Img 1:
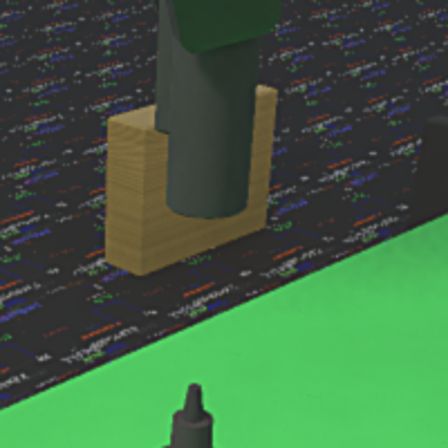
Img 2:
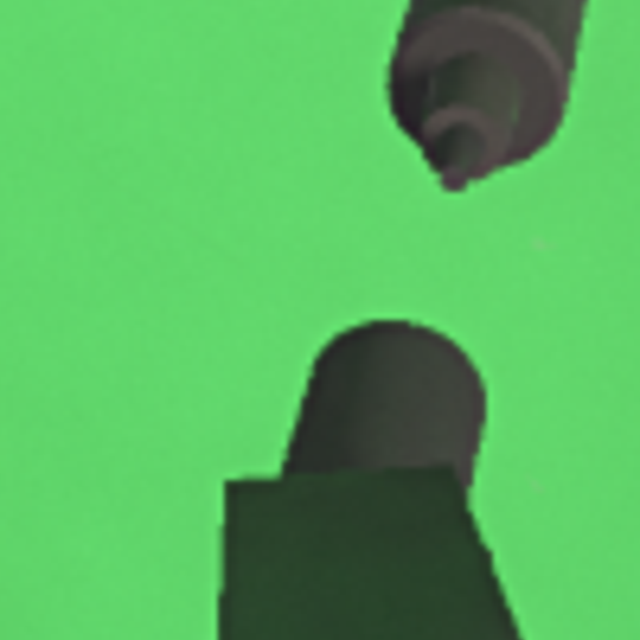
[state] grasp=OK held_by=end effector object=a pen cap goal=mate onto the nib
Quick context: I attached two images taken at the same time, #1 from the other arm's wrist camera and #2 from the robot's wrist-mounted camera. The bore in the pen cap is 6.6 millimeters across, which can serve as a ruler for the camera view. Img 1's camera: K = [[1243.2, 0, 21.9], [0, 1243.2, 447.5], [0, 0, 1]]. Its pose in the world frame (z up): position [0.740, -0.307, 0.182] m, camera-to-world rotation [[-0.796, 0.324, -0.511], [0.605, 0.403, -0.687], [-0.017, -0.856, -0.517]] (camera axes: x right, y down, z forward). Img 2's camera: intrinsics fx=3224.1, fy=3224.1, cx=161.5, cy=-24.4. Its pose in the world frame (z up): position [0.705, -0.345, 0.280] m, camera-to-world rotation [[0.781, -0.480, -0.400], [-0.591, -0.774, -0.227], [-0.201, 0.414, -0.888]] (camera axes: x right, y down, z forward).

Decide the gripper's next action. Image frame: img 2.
It's lined up and straight, so push it straight on.

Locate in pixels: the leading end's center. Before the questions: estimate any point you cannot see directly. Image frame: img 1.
(206, 205)

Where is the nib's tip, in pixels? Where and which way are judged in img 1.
(194, 386)

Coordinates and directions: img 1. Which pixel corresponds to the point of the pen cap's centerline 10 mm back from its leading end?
(211, 126)

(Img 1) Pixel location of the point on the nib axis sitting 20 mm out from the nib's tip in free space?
(203, 248)

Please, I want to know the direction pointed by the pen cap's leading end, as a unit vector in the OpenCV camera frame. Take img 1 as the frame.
[0.02, 0.86, 0.52]

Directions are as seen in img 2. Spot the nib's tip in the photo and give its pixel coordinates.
(453, 179)

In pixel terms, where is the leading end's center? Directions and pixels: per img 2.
(397, 395)

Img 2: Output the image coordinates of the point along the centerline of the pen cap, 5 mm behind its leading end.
(385, 443)

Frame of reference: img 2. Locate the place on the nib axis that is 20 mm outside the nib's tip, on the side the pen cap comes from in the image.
(411, 342)

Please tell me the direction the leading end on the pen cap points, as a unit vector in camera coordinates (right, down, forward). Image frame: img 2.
[0.20, -0.41, 0.89]

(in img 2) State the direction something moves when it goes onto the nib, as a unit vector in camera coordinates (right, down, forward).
[0.20, -0.41, 0.89]

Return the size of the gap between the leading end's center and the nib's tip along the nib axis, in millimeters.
25.7

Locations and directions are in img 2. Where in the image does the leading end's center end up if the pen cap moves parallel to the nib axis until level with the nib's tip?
(453, 179)

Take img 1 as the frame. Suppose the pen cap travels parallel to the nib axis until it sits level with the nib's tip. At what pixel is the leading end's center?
(194, 386)
